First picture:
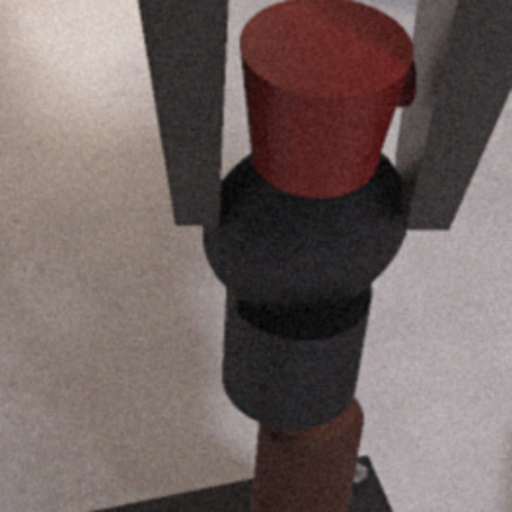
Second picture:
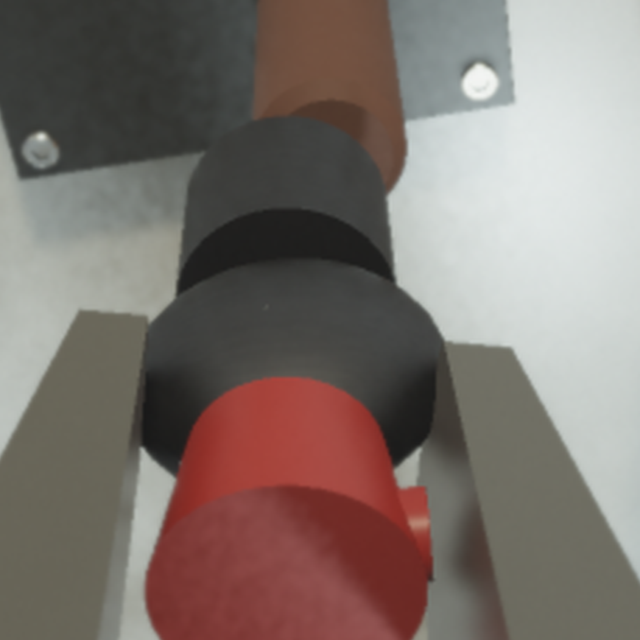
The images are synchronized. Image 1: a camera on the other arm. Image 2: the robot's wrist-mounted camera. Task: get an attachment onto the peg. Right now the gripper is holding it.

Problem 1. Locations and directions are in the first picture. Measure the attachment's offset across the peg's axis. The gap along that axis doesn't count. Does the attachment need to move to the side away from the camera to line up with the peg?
Yes
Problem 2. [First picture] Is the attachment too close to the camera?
Yes.
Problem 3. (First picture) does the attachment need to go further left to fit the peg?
no
